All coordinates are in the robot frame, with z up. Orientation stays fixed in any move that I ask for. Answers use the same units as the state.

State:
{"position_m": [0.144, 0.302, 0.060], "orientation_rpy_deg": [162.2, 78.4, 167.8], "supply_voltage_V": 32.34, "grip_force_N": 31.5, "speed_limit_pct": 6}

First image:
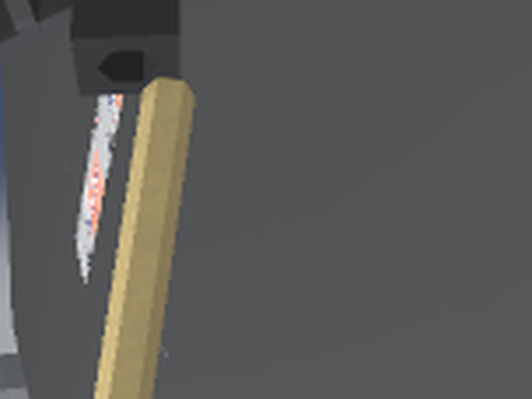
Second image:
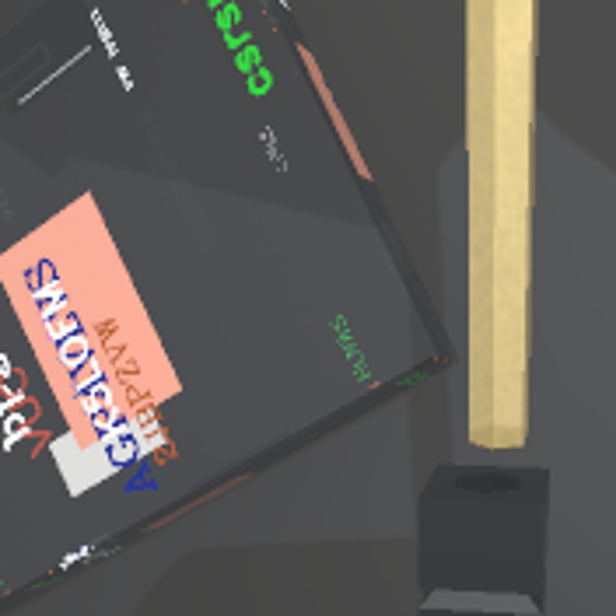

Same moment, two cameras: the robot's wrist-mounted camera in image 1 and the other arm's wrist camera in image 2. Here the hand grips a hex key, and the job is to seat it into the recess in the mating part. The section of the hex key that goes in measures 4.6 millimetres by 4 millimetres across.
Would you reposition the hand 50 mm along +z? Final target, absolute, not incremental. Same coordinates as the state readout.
[0.144, 0.302, 0.110]
